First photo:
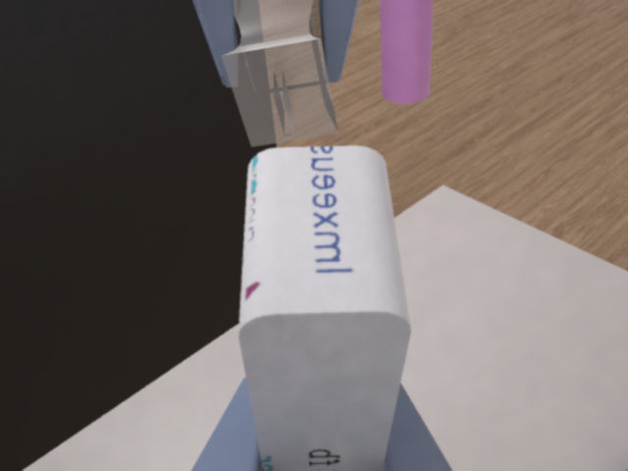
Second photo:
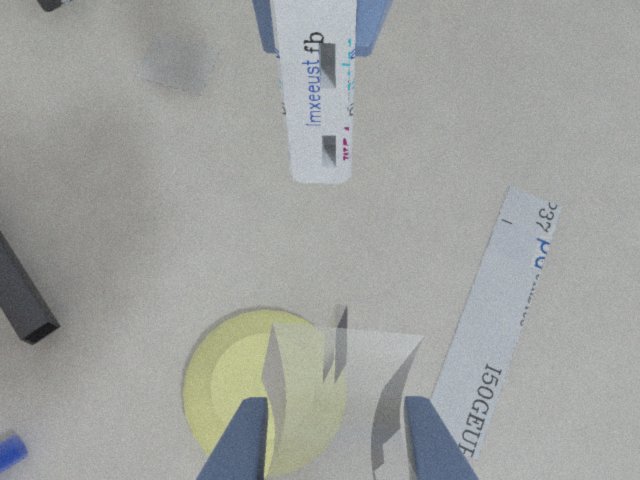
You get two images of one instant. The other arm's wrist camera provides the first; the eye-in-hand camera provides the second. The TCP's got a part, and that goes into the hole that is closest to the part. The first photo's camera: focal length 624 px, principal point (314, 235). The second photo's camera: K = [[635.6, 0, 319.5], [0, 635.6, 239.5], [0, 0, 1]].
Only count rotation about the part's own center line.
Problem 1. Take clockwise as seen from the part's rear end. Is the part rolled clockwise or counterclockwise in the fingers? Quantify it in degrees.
10° clockwise
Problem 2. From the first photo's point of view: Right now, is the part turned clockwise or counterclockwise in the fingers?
Counterclockwise
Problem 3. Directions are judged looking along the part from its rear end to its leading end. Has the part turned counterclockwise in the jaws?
No
